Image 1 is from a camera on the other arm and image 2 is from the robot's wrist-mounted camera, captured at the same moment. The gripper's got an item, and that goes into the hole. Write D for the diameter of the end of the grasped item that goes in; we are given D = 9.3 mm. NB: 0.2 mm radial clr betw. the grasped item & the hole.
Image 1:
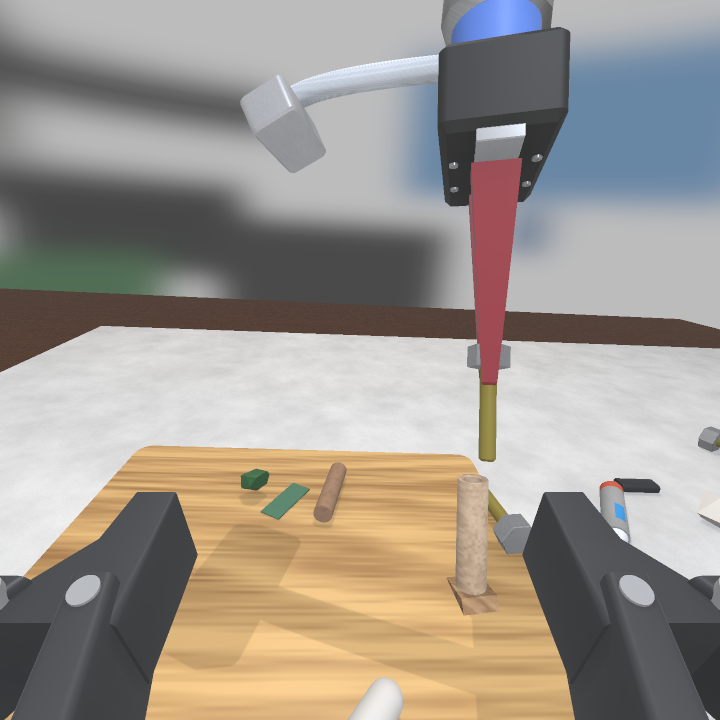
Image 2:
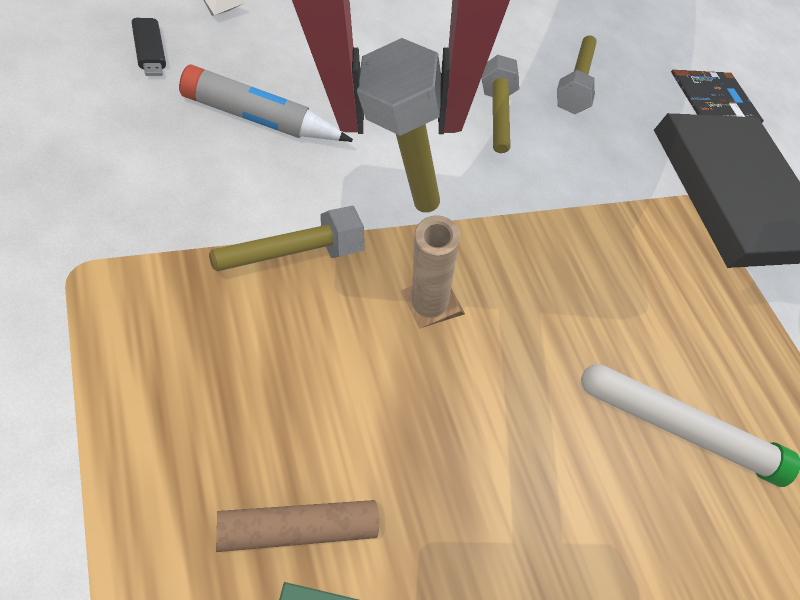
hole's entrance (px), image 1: (472, 478)
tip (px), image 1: (487, 461)
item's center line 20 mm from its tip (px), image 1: (487, 424)
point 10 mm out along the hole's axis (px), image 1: (473, 460)
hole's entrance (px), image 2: (437, 234)
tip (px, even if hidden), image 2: (427, 203)
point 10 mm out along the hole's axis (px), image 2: (438, 220)
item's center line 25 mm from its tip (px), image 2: (417, 161)
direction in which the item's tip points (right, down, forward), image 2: [0.15, 0.41, 0.90]
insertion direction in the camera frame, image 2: [-0.01, 0.41, 0.91]
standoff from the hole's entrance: 9 mm
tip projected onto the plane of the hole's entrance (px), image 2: (426, 216)
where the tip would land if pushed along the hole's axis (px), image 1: (486, 477)
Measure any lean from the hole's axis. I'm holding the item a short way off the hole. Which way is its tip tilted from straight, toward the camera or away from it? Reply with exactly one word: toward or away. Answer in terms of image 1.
toward
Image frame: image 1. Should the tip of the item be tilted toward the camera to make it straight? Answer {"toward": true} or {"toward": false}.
{"toward": false}
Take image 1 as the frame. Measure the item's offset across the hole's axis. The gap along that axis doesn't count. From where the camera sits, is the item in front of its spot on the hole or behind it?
behind
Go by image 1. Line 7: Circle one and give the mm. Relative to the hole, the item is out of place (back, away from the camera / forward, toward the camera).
Back, away from the camera, 4 mm
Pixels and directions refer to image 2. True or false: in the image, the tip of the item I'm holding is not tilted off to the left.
True
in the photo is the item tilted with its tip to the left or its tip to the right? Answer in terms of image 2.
right
